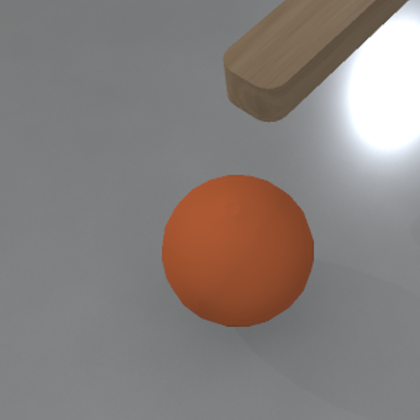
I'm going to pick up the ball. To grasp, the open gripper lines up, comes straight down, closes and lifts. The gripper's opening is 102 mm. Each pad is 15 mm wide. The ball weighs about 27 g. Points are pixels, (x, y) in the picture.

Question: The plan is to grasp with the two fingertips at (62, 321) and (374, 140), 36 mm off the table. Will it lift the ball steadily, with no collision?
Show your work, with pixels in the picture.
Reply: Way in: clear.
The fingers overlap it by 8 mm from their tips.
They meet a corner or a slope.
That's too steep for friction to hold.
Answer: No
